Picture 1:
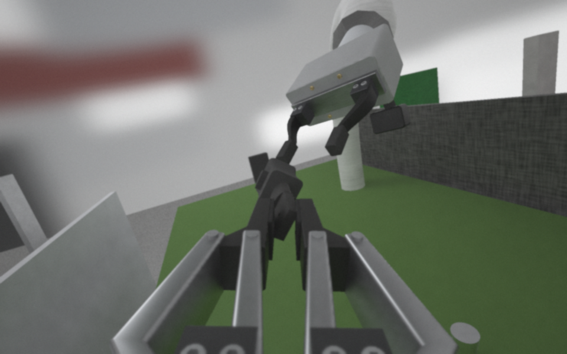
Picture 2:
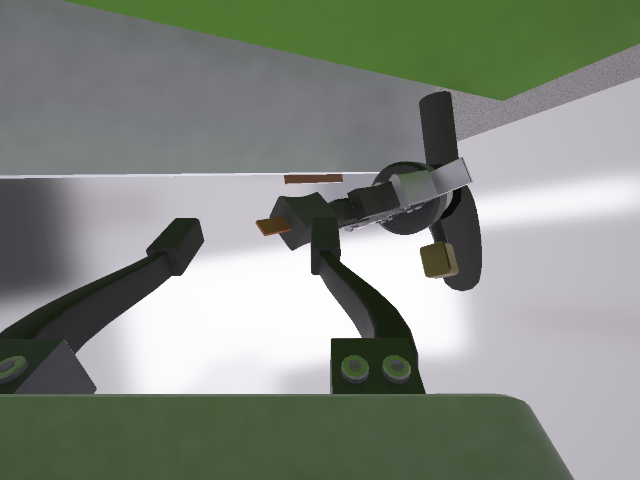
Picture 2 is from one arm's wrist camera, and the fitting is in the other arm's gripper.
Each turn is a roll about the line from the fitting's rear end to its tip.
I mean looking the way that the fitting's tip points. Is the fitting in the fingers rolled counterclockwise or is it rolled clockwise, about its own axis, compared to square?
Clockwise
